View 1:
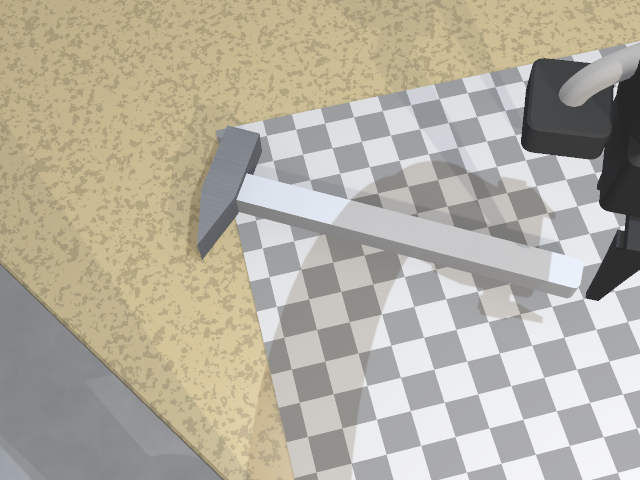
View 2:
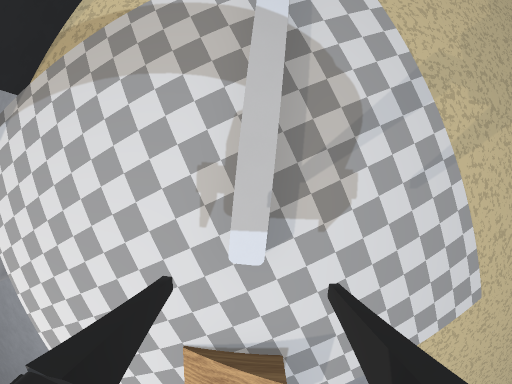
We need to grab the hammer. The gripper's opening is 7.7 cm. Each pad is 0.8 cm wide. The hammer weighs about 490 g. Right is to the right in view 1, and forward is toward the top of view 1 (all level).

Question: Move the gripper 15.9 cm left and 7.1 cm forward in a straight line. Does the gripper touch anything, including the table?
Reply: No
